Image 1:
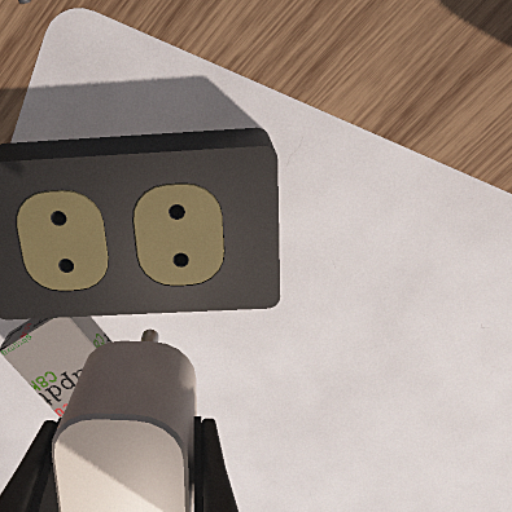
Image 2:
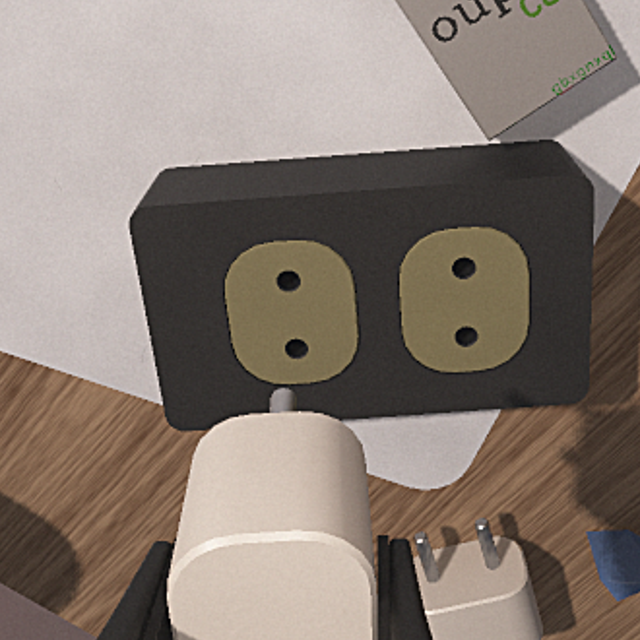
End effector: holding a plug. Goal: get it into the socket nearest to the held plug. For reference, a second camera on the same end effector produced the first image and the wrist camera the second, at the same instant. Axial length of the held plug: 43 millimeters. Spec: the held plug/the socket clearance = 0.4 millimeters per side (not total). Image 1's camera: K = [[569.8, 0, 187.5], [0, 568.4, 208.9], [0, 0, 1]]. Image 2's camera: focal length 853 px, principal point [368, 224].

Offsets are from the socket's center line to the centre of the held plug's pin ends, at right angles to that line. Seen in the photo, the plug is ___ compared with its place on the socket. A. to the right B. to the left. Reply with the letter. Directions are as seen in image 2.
A

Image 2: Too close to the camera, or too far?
Too close.

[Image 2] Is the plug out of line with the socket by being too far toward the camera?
Yes

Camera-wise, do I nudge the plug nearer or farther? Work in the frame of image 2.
farther

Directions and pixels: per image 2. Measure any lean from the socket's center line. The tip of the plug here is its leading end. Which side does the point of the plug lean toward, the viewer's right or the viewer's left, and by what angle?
The viewer's left, 2°

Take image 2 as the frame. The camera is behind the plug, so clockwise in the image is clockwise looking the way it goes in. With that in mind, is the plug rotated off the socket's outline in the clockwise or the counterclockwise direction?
It's rotated off in the clockwise direction.
